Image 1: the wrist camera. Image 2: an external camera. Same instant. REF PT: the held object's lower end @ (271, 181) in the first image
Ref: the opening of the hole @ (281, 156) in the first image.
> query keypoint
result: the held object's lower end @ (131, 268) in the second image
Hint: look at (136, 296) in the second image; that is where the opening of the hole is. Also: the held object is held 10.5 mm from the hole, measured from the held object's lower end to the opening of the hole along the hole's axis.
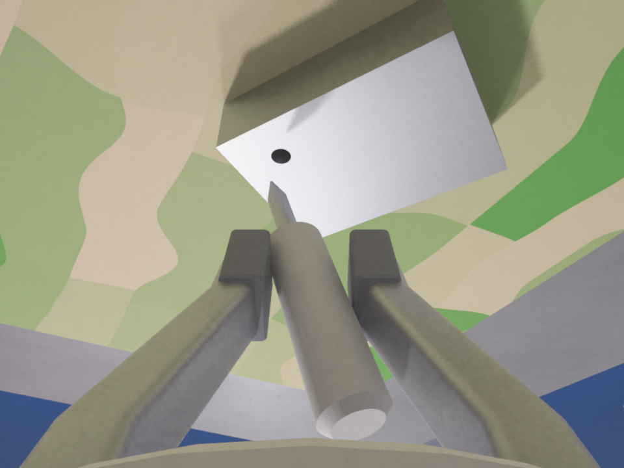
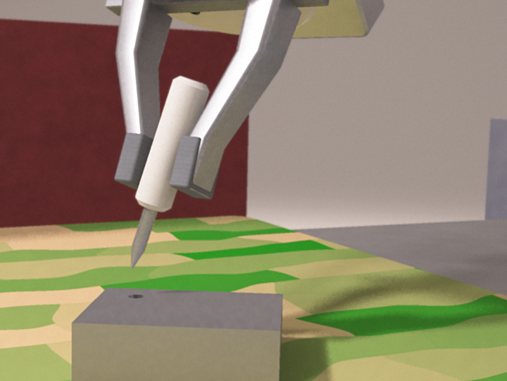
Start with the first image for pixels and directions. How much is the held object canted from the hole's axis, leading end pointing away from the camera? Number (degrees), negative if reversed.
11
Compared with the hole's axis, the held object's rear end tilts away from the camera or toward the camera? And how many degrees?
11 degrees toward
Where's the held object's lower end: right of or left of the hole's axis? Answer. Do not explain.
Left
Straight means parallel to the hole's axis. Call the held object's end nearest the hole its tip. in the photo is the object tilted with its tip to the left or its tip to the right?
left
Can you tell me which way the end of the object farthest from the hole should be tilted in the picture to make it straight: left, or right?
Left
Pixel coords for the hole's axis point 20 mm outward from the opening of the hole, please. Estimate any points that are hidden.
(278, 207)
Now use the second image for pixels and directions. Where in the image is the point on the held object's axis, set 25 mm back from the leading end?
(151, 206)
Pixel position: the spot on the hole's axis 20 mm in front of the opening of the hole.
(136, 244)
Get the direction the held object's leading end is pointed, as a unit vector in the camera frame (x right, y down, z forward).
[-0.32, 0.94, 0.12]
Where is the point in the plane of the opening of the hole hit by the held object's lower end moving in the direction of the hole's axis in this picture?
(131, 295)
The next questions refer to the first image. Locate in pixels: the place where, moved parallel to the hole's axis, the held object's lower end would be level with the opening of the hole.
(273, 156)
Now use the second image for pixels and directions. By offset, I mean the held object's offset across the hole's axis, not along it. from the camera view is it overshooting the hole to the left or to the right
to the left
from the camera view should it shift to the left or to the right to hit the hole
to the right
